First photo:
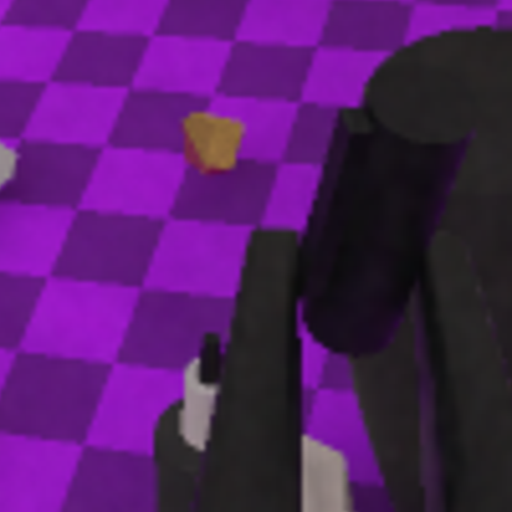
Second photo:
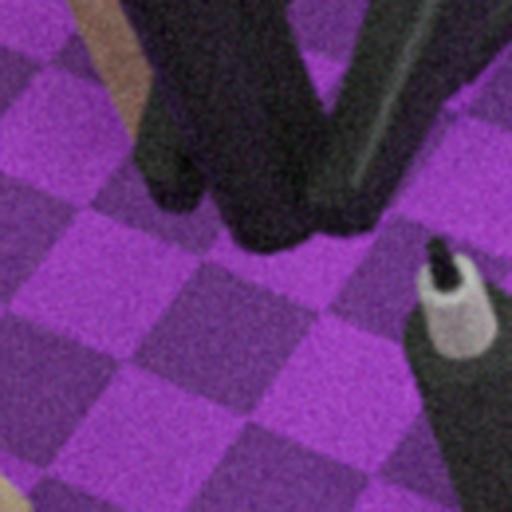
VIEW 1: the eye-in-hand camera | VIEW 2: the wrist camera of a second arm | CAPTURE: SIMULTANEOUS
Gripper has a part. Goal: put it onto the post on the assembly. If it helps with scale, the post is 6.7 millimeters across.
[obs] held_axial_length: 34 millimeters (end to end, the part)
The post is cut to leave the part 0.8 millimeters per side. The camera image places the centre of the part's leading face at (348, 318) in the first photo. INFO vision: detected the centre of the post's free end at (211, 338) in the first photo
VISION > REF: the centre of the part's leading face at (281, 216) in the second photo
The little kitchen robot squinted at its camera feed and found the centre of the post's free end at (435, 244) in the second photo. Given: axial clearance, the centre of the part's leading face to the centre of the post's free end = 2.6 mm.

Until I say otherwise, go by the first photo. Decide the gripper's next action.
Tilt the part's back end 8.1° left and 8.3° away from the camera, pivoting on its leading end. Shift the part 15.1 mm left and 1.7 mm toward the camera. Then push it straight on.
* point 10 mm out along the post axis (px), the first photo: (212, 271)
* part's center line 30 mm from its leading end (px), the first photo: (412, 132)
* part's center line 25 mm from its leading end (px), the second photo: (191, 14)
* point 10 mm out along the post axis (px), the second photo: (415, 182)
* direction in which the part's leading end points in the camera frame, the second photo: [0.24, 0.57, 0.79]
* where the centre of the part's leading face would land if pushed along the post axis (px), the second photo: (288, 232)
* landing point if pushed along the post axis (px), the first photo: (347, 335)
